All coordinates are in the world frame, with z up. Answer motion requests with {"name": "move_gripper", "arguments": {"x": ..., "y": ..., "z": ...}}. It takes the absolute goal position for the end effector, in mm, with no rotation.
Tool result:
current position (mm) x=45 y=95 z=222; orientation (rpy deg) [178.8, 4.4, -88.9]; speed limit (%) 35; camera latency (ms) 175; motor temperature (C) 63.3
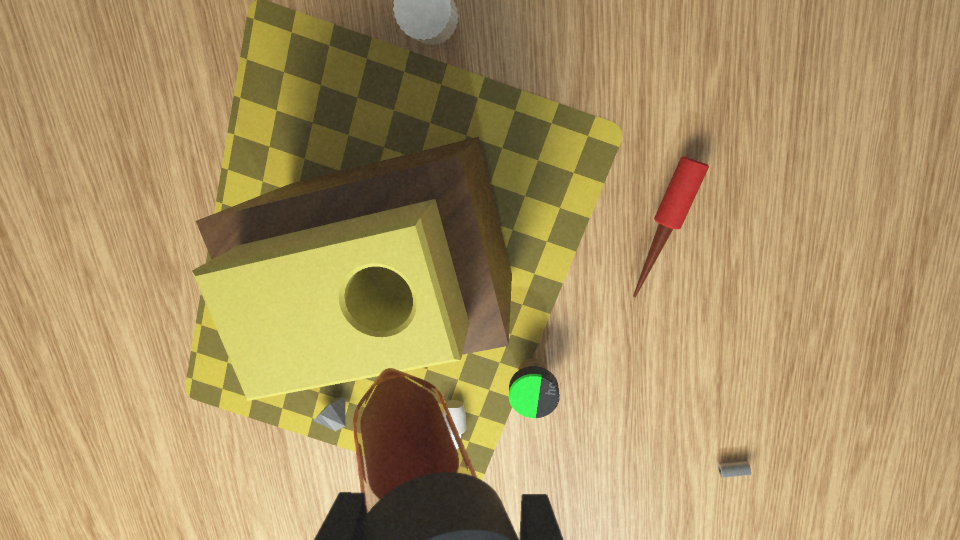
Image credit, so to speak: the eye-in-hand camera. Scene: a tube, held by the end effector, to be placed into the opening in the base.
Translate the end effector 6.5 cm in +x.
{"name": "move_gripper", "arguments": {"x": 110, "y": 95, "z": 222}}
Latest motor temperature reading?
63.3 C
